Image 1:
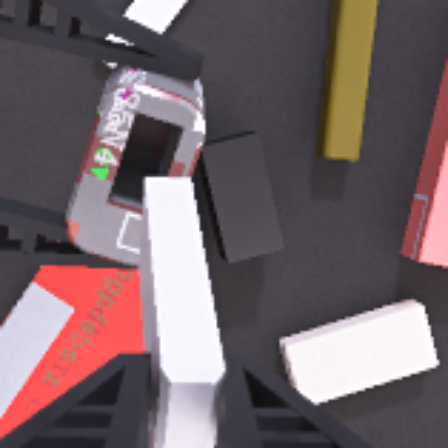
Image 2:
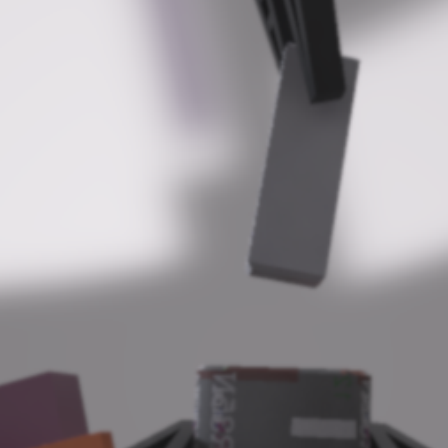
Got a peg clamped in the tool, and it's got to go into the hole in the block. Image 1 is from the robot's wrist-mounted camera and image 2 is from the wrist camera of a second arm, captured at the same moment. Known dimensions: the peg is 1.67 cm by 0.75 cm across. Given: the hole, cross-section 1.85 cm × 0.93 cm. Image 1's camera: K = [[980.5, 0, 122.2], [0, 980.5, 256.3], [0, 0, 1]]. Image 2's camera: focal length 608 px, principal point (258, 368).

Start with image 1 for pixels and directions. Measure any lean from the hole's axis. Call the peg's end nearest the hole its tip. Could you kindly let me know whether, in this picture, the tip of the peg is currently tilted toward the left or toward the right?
The tip is tilted toward the left.
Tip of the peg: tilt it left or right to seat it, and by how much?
Right by 5°
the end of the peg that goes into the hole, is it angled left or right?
left
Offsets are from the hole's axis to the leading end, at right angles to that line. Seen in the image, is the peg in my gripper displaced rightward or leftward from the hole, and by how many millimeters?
Rightward, 4.2 mm
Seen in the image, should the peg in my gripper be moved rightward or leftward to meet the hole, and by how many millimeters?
Leftward, 4.2 mm
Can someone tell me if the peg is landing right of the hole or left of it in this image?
It's landing right of it.
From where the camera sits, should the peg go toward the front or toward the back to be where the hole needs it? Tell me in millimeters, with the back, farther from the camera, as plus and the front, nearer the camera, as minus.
-2.6 mm
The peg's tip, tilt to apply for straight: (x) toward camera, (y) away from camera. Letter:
y
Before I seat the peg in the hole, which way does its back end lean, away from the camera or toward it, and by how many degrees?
Away from the camera, by 8 degrees.
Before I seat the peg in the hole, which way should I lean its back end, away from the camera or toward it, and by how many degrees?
Toward the camera, by 8 degrees.
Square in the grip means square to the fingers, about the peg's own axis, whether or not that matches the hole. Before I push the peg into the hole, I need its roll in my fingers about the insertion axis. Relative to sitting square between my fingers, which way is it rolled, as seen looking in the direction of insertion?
Clockwise
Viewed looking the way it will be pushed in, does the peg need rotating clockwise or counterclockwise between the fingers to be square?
counterclockwise
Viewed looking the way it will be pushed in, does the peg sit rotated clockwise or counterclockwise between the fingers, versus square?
clockwise
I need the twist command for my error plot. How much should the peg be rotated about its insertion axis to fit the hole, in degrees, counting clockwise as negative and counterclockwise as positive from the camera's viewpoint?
-14°
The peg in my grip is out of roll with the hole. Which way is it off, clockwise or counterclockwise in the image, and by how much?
Counterclockwise, by 14°.
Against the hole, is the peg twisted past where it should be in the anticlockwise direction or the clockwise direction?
anticlockwise
